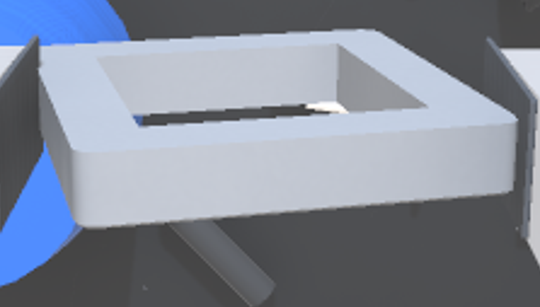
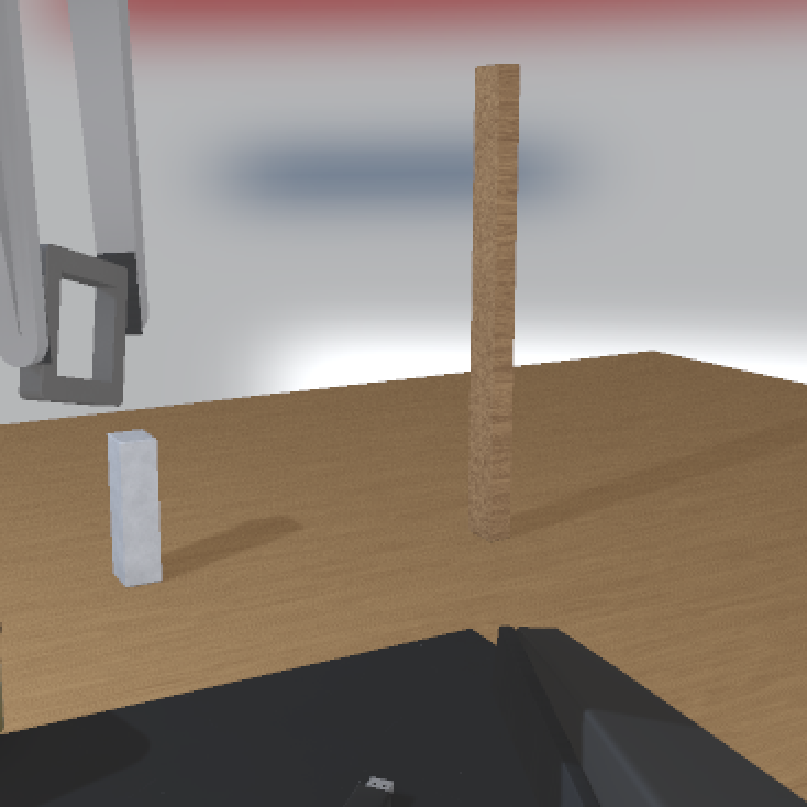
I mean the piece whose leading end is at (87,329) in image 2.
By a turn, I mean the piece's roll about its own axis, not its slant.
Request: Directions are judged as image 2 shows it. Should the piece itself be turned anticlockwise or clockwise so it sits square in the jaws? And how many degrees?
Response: 15 degrees anticlockwise

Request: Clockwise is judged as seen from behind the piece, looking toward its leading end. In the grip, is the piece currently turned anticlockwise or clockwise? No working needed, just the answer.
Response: Anticlockwise

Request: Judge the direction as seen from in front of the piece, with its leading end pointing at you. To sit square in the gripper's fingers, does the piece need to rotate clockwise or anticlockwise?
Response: Anticlockwise

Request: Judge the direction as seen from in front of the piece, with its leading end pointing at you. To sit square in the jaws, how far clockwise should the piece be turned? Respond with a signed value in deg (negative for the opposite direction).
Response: -15
